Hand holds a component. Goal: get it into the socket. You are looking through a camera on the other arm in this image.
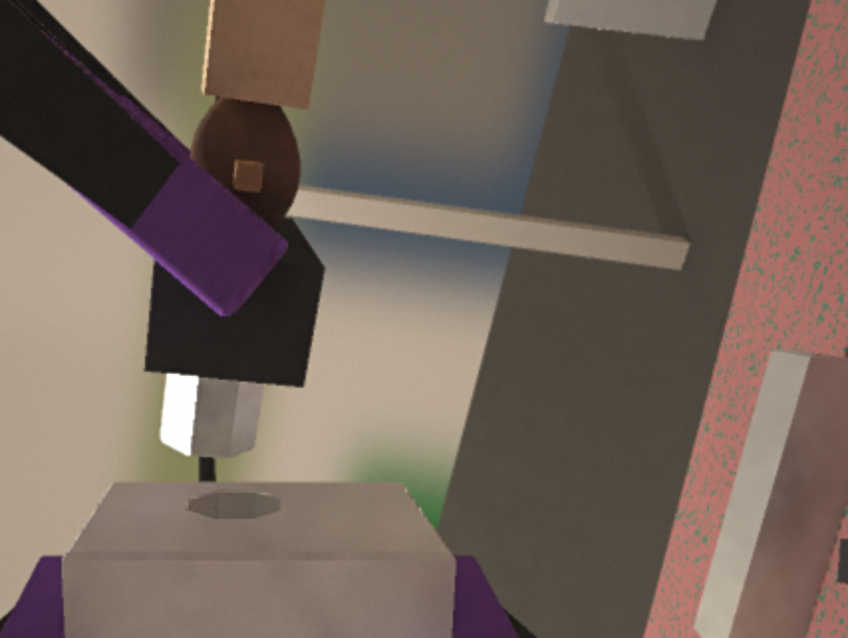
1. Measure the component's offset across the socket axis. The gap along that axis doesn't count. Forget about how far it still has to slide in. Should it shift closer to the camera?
No
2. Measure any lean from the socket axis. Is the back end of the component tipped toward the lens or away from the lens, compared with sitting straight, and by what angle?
Toward the lens, 13°
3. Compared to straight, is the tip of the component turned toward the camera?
No
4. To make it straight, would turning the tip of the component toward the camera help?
Yes
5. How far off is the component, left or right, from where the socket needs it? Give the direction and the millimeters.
3.7 mm left
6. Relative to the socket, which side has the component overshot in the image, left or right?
Left
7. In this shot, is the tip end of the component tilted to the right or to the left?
It's tilted to the left.
